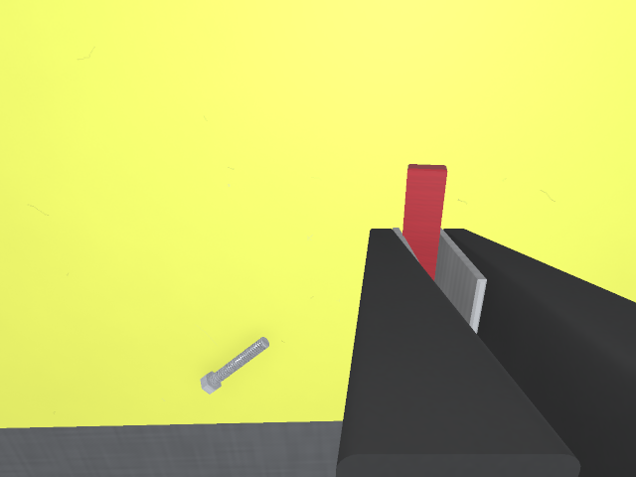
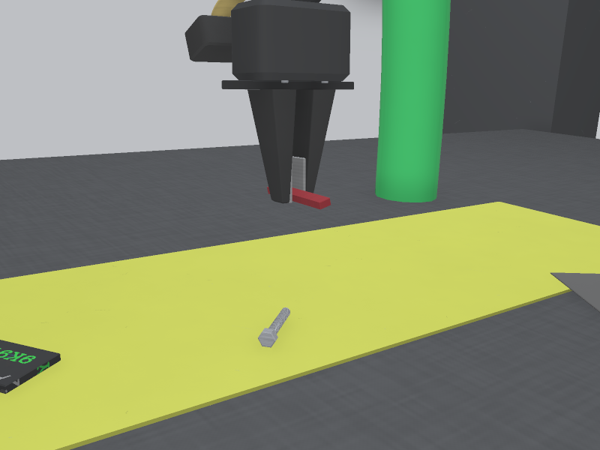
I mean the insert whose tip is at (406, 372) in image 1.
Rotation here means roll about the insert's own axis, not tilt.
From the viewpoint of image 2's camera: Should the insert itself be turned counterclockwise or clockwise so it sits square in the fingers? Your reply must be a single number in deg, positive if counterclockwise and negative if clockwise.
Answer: -14
